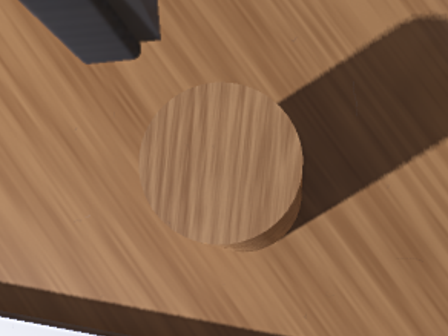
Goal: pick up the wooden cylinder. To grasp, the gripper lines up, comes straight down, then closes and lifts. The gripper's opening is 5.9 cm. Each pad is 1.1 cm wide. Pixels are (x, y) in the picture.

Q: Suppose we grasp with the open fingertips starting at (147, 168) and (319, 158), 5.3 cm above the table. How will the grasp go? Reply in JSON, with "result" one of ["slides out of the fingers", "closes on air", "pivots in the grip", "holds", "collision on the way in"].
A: {"result": "holds"}
